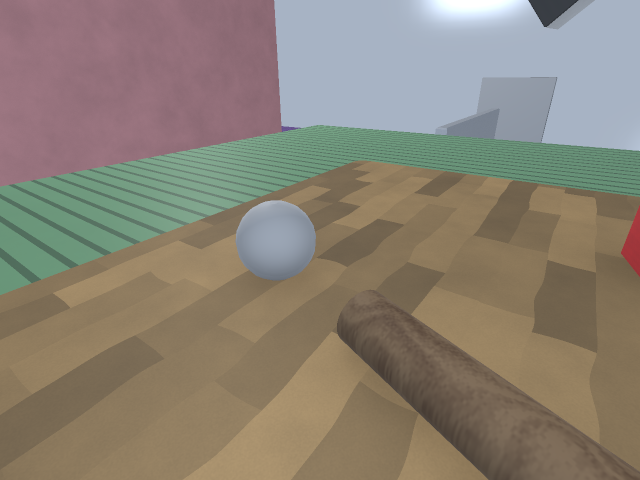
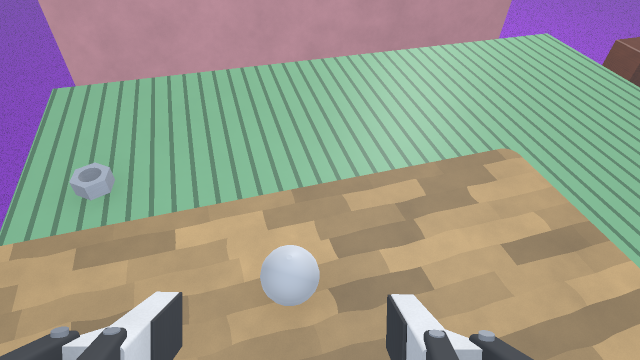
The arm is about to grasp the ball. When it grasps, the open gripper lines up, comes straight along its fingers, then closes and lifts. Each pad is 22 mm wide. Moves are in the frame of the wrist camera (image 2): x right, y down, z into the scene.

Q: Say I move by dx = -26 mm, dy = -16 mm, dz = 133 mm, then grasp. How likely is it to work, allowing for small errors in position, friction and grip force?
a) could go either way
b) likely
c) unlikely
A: c

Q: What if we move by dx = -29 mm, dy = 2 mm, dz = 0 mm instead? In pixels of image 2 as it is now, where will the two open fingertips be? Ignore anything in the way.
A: (110, 323) and (314, 324)

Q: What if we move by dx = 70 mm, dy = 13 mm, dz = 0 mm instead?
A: (354, 350) and (556, 352)

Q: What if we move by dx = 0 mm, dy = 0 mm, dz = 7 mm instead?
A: (188, 313) and (383, 315)

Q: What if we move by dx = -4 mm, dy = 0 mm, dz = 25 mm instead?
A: (193, 300) and (369, 301)

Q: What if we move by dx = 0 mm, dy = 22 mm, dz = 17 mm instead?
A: (196, 355) and (380, 356)

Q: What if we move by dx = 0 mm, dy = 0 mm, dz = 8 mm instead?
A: (189, 312) and (383, 314)
